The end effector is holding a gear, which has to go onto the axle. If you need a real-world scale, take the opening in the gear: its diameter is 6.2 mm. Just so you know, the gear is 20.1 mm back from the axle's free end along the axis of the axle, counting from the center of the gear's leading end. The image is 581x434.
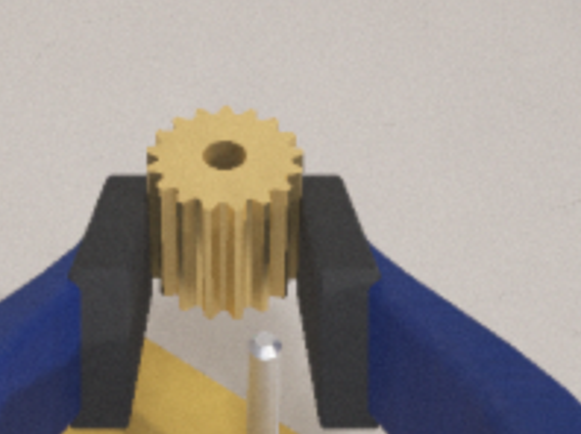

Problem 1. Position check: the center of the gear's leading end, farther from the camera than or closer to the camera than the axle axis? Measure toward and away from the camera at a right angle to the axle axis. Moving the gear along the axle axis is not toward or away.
Closer
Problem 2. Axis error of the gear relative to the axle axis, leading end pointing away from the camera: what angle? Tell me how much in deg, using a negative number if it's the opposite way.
0.0
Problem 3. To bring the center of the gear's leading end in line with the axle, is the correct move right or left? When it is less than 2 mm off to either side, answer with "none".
Right
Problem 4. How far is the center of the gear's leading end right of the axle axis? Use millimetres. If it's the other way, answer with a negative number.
-6.2
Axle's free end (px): (264, 339)
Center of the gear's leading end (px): (224, 260)
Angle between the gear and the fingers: 63.6°
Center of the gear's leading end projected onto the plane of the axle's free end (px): (224, 356)
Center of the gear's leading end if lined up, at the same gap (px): (266, 244)
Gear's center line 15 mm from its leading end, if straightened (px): (224, 181)
